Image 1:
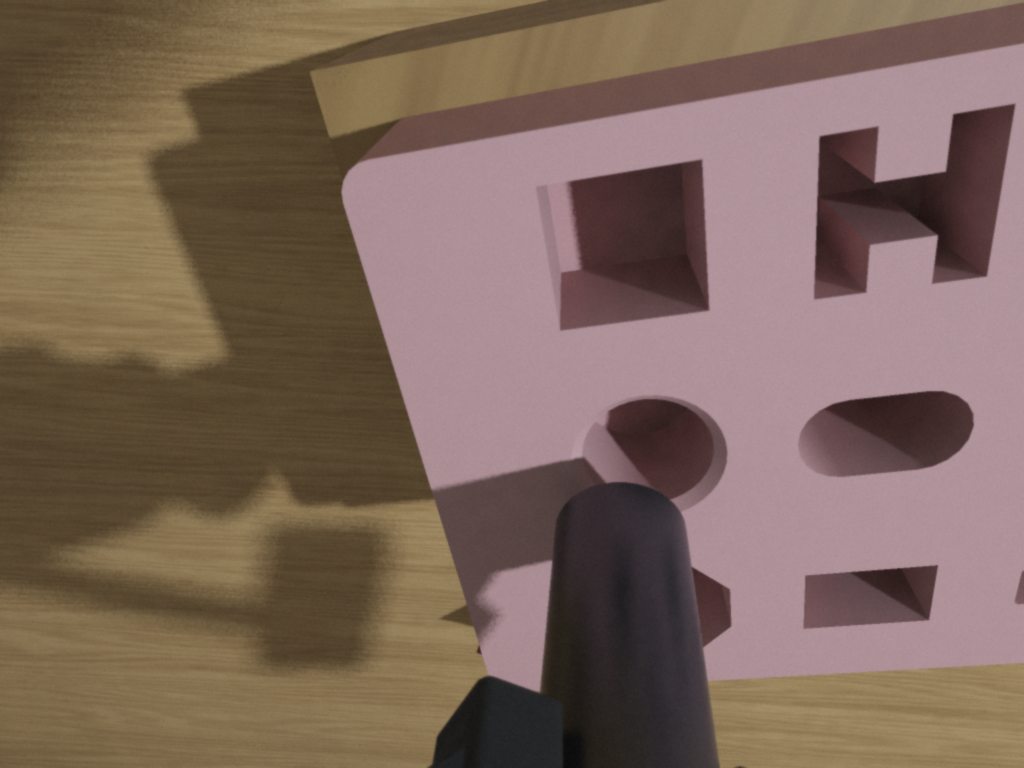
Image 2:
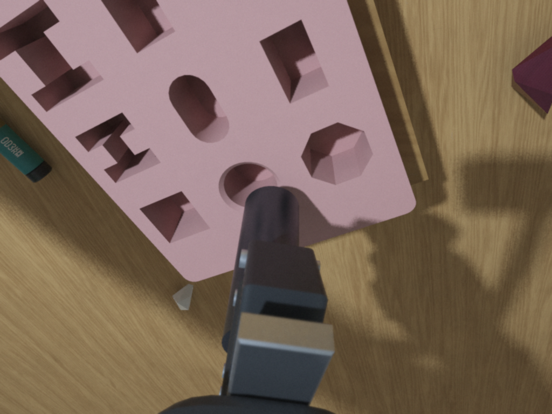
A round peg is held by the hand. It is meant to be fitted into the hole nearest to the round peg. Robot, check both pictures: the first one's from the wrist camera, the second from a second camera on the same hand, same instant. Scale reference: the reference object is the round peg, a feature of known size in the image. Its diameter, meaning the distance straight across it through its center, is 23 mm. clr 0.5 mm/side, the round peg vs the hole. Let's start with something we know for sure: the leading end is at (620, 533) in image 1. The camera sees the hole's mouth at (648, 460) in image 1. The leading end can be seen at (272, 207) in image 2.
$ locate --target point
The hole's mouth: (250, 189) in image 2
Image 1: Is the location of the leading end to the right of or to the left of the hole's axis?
Left

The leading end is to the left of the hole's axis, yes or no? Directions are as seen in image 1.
Yes

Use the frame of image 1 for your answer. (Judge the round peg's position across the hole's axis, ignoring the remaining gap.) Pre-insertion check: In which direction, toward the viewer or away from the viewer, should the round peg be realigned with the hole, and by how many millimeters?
Toward the viewer, 8 mm

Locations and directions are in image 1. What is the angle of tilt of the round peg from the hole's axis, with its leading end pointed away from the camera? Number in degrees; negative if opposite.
1

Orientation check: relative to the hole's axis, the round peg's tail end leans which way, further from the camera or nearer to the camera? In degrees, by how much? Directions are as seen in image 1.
1 degree nearer
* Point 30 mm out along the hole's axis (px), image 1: (668, 585)
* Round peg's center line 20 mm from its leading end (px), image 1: (622, 622)
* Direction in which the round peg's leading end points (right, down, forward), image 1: [0.12, -0.50, 0.86]
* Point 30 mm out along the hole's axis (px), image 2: (242, 234)
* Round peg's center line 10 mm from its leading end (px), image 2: (270, 223)
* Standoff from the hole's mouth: 10 mm
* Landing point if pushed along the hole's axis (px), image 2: (273, 194)
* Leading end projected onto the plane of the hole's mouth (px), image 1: (616, 497)

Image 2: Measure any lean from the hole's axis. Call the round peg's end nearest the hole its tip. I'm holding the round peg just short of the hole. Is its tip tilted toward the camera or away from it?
Toward the camera.

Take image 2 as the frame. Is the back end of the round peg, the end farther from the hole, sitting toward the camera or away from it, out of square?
Away from it
